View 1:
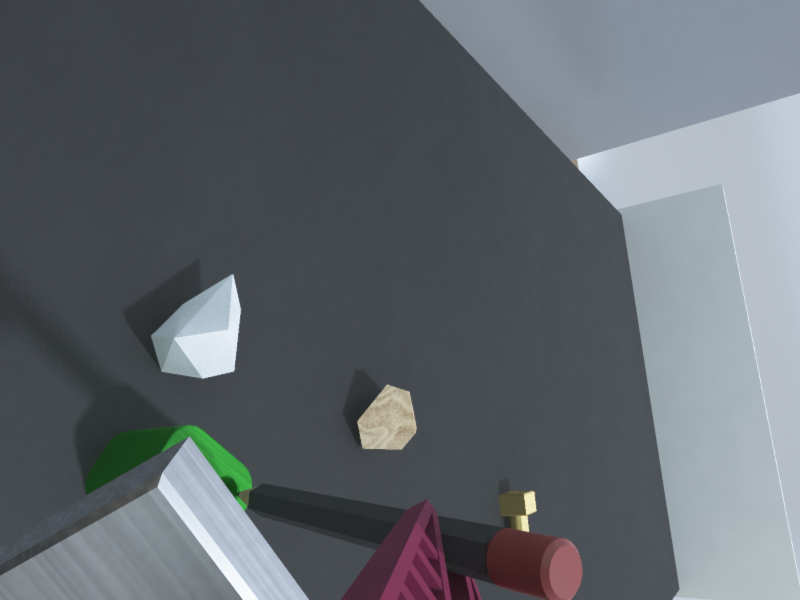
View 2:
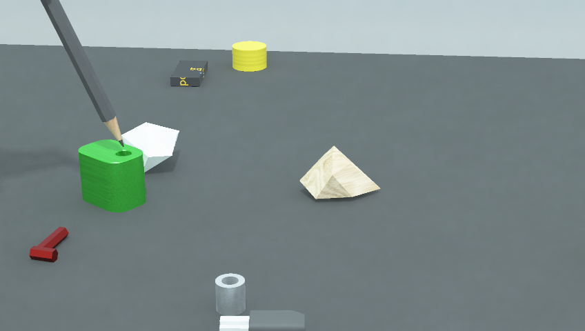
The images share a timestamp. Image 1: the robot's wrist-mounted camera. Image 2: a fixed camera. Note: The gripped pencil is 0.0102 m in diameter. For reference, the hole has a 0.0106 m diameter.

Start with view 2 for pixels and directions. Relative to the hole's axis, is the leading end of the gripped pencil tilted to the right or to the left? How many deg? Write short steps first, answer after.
Leading end at x=123, y=146
50 mm back along its center line: x=89, y=79
If it were straight, that would be at x=118, y=73
The difference has a component of 29.3 px to the left
At about 1.6 px/mm, that's 29.3 / 1.6 = 18.3 mm
Its rear end leans asin(18.3 / 50) = 21° that way, so its leading end points to the right
Answer: 21° right
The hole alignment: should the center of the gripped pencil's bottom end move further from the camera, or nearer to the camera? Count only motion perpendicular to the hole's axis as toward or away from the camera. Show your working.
View 2: leading end at x=123, y=146, hole at x=123, y=152
View 1: leading end at x=237, y=493, hole at x=227, y=491
Let g be the gap along the axis, d the offset away from view 2's camera, and s the offset to the right in view 2
s ≈ 0.2 mm
In view 2 it looks 4.1 mm out along the axis: 0.93 g + 0.36 d = 4.1
In view 1 it looks 0.8 mm across the axis (down is positive): -0.93 d - 0.36 s = 0.8
Solving: g = 4.8 mm, d = -0.9 mm
Answer: further
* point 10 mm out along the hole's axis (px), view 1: x=246, y=491
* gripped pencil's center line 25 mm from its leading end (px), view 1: x=266, y=500
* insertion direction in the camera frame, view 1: [-0.84, 0.17, 0.52]
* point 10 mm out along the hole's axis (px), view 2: x=122, y=138
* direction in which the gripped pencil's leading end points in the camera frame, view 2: [0.37, 0.85, 0.37]
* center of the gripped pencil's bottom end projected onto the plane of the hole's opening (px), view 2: x=124, y=153
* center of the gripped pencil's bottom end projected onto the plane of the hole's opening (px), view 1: x=228, y=494
